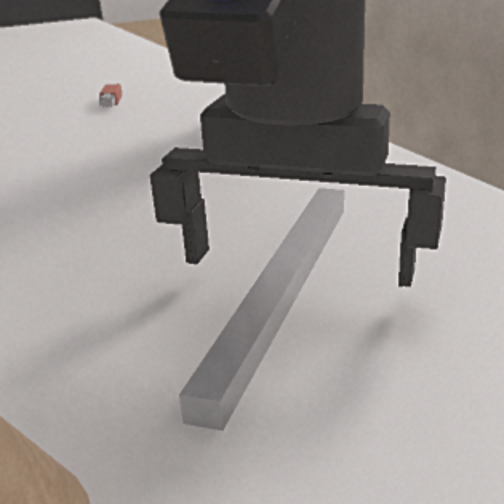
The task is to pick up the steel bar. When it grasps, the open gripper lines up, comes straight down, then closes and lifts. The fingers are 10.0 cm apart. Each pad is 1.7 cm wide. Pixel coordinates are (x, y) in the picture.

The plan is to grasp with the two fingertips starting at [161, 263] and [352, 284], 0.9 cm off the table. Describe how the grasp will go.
It's held firmly, and lifts cleanly.
